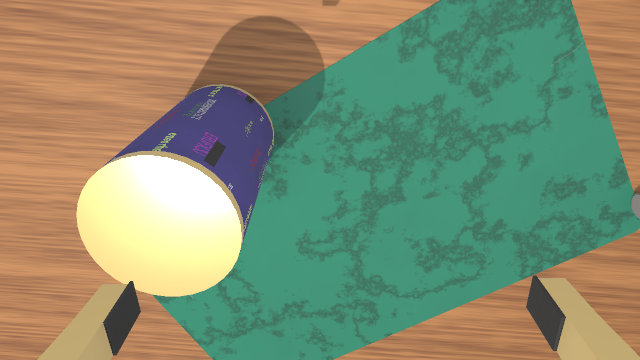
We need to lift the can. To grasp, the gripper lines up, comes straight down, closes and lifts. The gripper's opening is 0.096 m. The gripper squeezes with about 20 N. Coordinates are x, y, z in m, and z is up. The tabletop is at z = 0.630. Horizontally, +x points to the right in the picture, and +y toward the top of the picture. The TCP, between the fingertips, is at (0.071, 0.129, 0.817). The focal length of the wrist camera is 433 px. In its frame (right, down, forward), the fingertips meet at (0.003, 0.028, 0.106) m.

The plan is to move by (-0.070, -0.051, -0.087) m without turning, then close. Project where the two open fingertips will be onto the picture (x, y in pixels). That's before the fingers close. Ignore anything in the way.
(82, 259) and (281, 256)

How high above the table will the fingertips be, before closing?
0.099 m

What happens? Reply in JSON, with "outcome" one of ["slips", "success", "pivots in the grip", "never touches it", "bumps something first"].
{"outcome": "slips"}

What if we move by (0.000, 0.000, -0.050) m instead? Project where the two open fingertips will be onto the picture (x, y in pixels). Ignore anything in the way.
(193, 202) and (467, 197)

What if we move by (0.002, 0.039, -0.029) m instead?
(162, 110) and (521, 102)

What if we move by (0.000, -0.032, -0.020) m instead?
(179, 335) and (481, 332)
